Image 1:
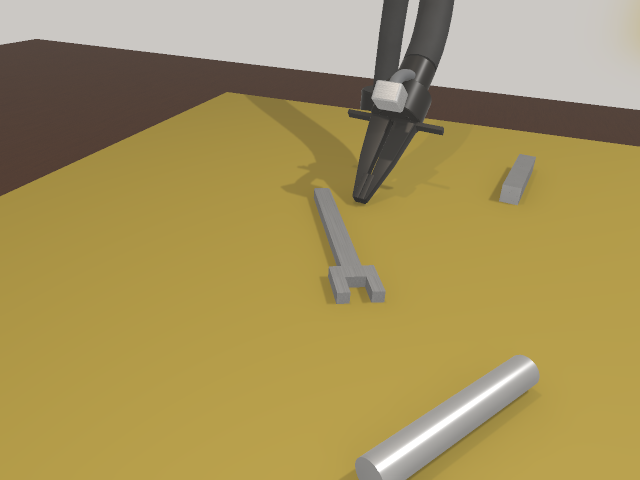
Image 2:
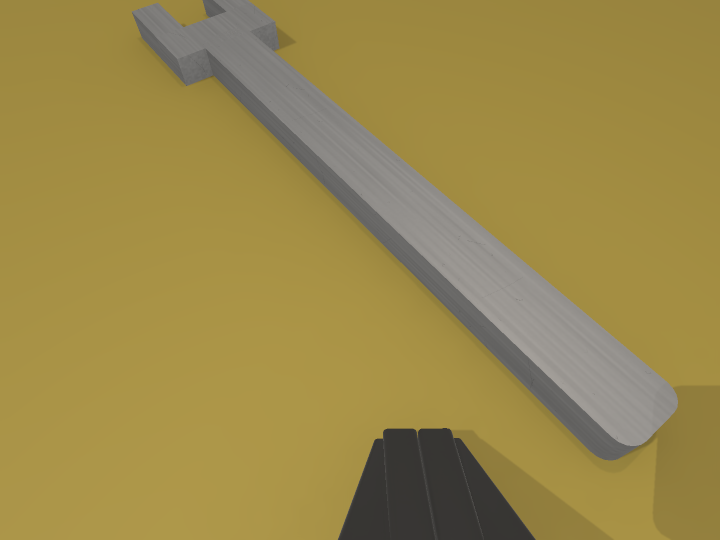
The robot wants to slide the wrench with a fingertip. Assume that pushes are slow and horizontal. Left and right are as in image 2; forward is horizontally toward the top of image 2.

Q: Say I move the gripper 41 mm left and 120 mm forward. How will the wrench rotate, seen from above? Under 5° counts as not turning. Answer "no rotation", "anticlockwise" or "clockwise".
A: no rotation

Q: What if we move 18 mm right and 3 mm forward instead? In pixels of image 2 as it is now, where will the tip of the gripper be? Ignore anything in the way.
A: [503, 440]

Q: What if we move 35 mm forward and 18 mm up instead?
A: [412, 267]

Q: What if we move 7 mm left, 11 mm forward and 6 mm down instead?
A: [379, 412]

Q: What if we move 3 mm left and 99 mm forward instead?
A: [388, 139]

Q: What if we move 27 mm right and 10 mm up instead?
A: [561, 438]

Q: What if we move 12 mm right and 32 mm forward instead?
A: [456, 319]

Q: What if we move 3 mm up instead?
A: [417, 450]
